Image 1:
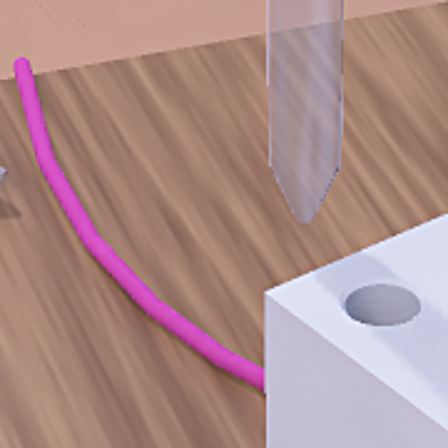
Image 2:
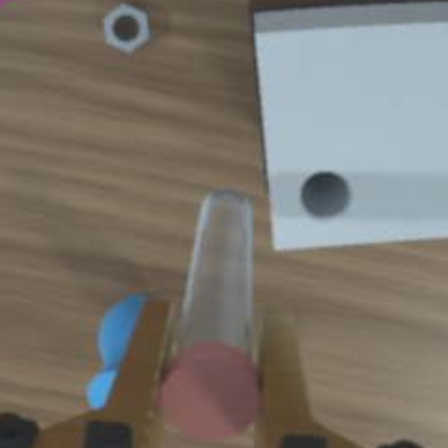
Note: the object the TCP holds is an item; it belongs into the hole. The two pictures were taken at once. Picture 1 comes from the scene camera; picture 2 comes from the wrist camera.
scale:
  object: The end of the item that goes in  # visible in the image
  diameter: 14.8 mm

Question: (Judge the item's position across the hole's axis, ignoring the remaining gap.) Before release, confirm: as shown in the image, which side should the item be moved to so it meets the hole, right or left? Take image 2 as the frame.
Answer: Right
